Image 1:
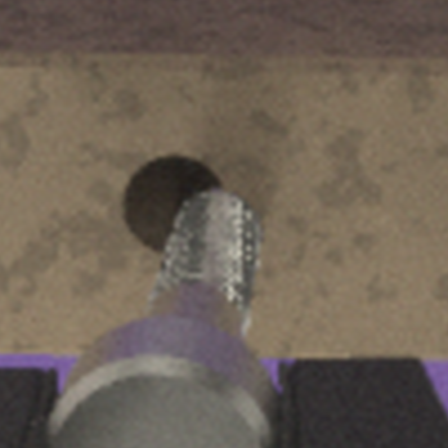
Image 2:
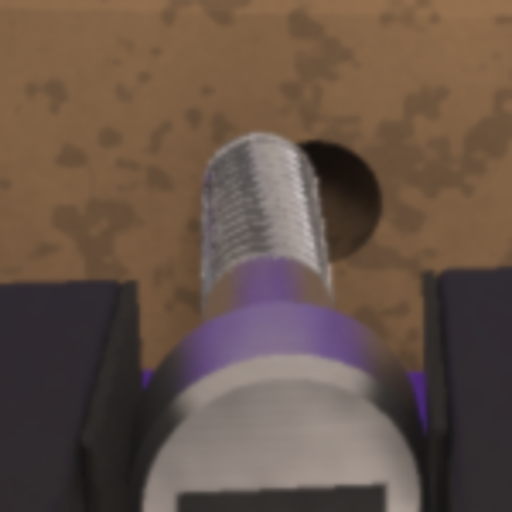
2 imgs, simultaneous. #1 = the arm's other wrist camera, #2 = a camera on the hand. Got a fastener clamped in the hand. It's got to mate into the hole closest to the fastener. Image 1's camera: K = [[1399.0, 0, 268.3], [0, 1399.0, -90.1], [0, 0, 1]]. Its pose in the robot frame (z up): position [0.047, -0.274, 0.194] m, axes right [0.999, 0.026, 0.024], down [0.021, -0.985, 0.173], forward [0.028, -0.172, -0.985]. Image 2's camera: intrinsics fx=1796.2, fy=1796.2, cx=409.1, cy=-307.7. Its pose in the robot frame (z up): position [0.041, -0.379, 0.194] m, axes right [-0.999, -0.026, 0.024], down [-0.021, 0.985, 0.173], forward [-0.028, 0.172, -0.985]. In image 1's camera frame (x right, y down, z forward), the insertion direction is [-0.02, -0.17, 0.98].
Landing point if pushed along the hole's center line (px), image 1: (218, 225)
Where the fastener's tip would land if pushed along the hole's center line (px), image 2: (259, 177)
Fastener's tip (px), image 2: (258, 184)
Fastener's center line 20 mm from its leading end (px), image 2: (269, 329)
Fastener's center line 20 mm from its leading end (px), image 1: (191, 340)

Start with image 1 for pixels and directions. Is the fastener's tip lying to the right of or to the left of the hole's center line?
Right
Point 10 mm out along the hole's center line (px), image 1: (169, 251)
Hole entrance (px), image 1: (174, 205)
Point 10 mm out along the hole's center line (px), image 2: (311, 272)

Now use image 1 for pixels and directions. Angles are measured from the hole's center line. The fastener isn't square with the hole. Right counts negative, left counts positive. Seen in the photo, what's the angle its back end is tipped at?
5°

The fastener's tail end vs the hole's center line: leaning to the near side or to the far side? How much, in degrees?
1 degree to the far side
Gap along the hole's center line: 1.0 mm

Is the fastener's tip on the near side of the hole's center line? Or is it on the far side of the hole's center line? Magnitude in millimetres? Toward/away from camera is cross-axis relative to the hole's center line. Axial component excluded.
1.6 mm to the far side
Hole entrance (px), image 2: (315, 203)
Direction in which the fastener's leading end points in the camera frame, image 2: [-0.11, -0.16, 0.98]
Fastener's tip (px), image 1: (218, 230)
